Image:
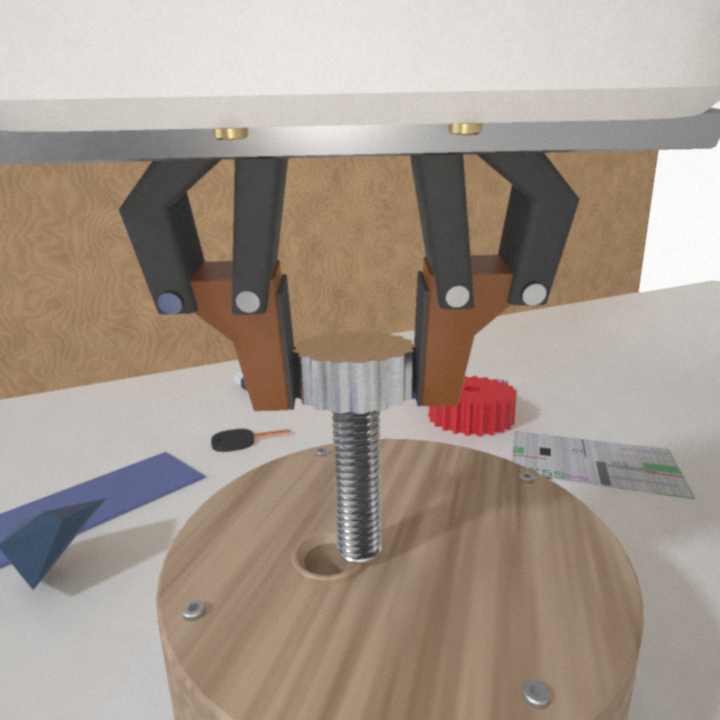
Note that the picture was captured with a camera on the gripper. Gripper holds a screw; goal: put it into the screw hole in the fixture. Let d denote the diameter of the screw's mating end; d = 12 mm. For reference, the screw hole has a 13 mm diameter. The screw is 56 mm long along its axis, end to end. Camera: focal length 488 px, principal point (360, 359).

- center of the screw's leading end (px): (359, 549)
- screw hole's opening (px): (328, 552)
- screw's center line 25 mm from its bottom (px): (357, 464)
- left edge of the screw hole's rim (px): (303, 553)
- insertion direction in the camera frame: [0.02, 0.96, 0.28]
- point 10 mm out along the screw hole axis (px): (327, 519)
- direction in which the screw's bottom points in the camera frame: [0.02, 0.96, 0.28]

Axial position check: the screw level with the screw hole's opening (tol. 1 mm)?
yes
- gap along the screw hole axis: 0 mm
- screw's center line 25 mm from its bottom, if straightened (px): (357, 464)
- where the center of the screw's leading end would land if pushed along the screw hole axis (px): (359, 549)

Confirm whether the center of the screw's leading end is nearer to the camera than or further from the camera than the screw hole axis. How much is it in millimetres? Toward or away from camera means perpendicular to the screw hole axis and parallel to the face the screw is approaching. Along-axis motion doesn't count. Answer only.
further, 1 mm

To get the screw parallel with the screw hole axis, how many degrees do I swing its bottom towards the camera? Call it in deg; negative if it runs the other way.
0

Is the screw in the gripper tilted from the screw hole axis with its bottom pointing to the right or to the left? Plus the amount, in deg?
0 deg

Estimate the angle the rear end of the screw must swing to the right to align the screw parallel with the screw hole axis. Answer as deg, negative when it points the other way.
0

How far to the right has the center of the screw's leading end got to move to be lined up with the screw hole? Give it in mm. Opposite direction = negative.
-8

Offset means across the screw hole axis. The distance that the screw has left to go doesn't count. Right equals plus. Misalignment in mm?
8 mm
